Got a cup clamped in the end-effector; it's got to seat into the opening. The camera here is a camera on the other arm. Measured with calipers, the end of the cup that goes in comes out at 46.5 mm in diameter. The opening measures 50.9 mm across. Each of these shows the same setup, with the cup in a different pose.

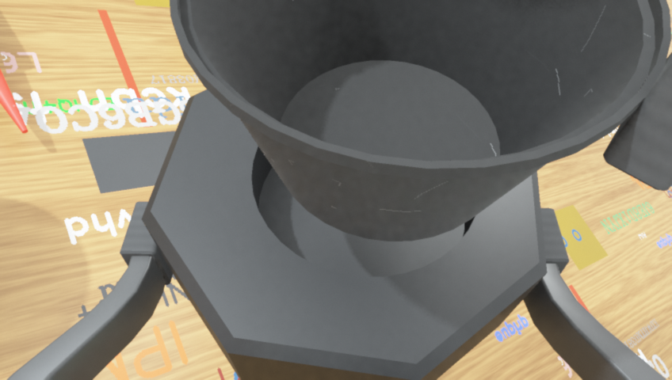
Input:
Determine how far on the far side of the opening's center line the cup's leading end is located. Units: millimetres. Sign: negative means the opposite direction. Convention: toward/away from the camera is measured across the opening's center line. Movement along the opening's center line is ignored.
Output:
-0.1

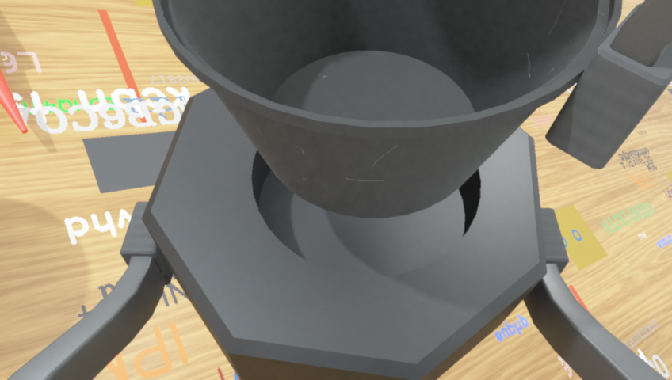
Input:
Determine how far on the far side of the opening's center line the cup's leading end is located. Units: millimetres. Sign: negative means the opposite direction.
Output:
4.5

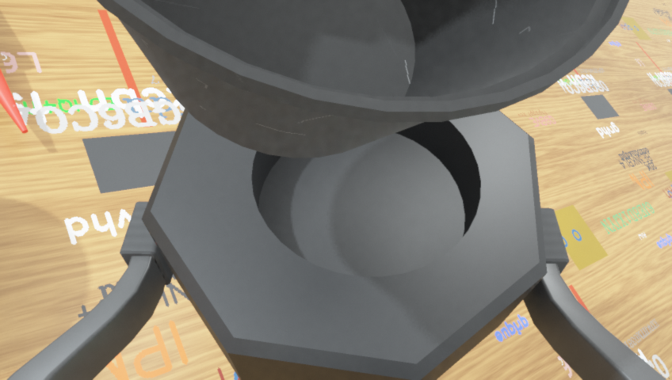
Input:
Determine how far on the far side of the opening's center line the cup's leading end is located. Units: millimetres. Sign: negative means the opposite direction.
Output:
3.4
